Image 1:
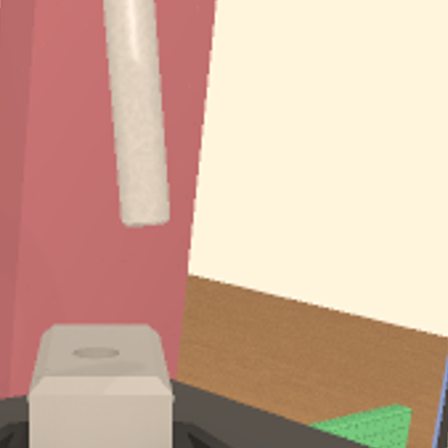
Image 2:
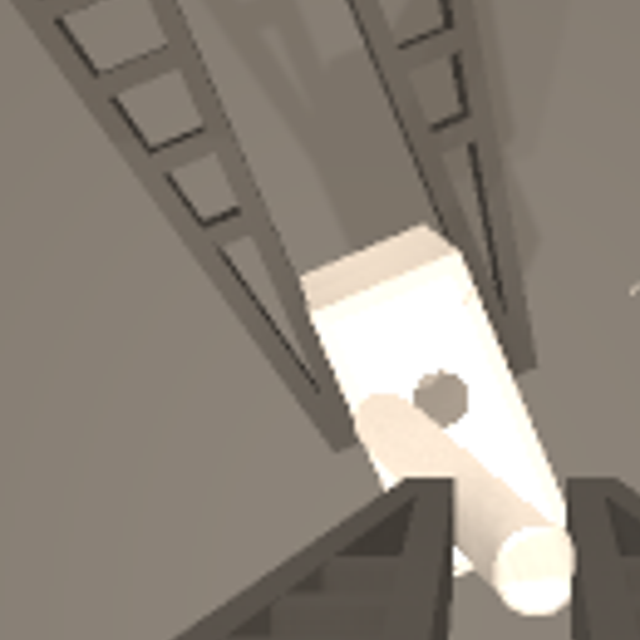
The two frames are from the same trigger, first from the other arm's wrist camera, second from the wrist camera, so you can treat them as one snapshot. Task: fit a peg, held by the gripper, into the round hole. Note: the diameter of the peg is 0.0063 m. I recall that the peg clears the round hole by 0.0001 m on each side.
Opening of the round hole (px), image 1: [95, 352]
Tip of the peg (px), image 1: [146, 223]
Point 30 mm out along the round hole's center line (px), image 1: [95, 129]
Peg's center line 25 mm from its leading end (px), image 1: [130, 23]
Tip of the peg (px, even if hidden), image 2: [384, 420]
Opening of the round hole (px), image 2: [440, 399]
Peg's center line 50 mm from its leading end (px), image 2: [481, 514]
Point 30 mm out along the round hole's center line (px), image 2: [467, 443]
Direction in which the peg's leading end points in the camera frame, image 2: [-0.20, -0.11, 0.97]
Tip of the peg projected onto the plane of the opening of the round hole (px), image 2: [374, 395]
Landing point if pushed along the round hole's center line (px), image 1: [144, 358]
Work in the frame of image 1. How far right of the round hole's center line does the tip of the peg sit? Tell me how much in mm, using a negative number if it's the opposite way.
6.6
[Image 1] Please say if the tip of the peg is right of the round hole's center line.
Yes
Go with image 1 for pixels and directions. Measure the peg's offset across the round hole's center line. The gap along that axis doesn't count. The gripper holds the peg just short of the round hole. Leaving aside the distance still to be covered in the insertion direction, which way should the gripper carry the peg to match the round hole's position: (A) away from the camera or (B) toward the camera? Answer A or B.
A
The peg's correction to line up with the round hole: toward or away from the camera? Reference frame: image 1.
Away
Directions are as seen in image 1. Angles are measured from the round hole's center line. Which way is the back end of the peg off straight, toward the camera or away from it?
Away from the camera, by 1.8°.
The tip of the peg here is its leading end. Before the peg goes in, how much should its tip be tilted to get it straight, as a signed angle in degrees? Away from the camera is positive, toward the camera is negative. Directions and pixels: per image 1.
+1.8°
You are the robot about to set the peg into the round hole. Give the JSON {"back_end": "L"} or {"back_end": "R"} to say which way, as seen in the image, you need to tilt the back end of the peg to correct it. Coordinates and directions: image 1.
{"back_end": "R"}
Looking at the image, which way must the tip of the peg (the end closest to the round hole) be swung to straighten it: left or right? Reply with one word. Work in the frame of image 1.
left
